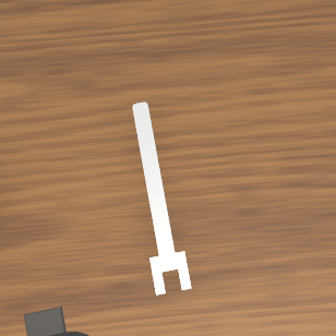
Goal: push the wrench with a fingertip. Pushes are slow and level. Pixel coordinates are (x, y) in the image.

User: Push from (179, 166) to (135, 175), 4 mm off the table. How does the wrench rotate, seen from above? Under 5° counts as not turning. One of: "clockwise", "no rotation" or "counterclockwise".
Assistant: counterclockwise
